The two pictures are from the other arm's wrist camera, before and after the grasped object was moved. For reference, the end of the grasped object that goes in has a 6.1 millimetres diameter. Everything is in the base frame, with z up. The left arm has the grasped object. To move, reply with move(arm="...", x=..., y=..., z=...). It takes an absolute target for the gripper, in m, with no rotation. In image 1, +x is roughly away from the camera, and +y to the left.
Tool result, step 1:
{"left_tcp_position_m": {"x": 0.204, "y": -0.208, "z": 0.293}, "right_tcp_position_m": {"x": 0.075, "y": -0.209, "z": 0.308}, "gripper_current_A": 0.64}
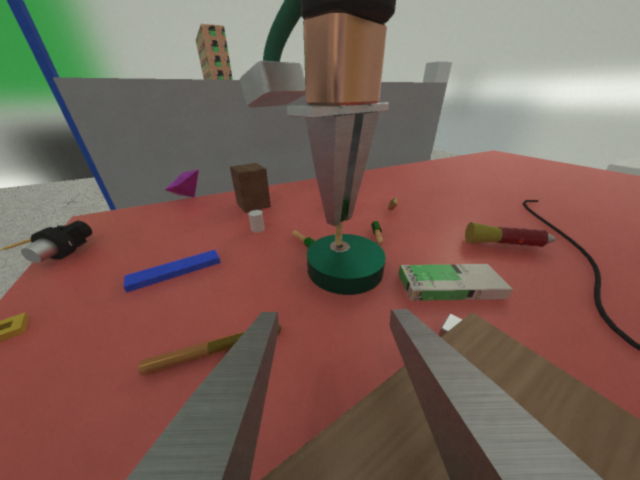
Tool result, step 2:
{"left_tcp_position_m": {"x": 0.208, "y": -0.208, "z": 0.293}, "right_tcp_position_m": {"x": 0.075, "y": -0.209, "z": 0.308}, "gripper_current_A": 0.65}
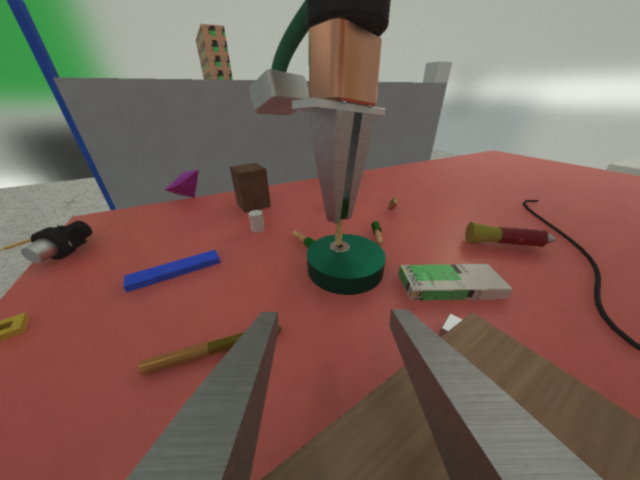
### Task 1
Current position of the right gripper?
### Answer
{"x": 0.075, "y": -0.209, "z": 0.308}
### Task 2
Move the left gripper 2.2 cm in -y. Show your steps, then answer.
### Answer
Now at {"x": 0.208, "y": -0.208, "z": 0.293}
Move by {"x": 0.000, "y": -0.022, "z": 0.000}
x: 0.208 + 0.000 = 0.208
y: -0.208 - 0.022 = -0.230
z: 0.293 + 0.000 = 0.293
Answer: move(arm="left", x=0.208, y=-0.230, z=0.293)
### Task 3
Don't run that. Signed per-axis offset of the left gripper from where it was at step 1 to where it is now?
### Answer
{"x": 0.004, "y": 0.000, "z": 0.000}
